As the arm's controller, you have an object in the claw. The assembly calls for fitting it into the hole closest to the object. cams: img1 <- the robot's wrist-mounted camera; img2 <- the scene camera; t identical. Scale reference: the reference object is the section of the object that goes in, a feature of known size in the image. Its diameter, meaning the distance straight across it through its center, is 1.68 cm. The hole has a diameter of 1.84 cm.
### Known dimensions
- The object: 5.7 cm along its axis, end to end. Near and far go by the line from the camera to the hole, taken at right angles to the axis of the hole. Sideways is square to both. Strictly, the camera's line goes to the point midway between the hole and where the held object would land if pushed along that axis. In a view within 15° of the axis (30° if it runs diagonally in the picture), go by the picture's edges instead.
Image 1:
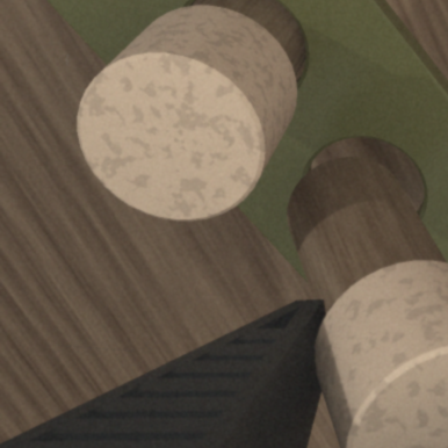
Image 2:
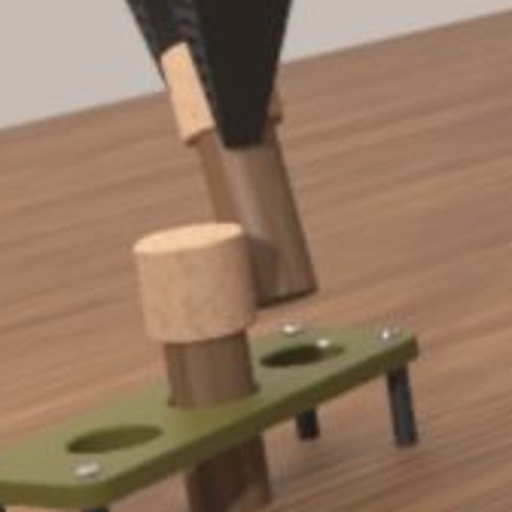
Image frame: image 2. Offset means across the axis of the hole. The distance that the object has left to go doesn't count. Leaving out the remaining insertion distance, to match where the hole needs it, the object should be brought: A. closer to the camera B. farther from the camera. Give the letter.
B
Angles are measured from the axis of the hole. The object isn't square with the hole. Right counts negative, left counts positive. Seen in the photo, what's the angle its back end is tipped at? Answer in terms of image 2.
6°
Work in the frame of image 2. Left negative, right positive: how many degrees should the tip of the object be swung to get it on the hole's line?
-6°
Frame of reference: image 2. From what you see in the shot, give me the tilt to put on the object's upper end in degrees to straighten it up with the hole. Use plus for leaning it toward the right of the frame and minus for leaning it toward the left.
6°
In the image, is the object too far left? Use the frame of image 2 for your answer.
Yes
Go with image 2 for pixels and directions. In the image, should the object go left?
No
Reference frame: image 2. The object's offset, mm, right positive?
-3.2 mm
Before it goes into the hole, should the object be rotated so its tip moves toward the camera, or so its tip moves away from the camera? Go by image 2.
It should be rotated so its tip moves away from the camera.
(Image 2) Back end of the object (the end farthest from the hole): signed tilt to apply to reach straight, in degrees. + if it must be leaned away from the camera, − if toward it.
-20°
